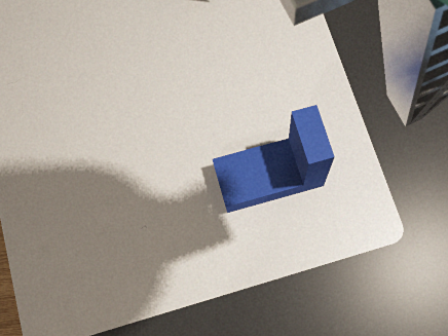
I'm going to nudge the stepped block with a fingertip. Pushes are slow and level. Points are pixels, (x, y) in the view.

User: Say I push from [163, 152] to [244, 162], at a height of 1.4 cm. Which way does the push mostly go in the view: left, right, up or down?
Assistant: right

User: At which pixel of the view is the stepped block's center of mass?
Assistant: [283, 163]

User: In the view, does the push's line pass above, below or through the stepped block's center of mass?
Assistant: Through it

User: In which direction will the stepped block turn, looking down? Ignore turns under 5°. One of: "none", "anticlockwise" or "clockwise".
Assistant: none
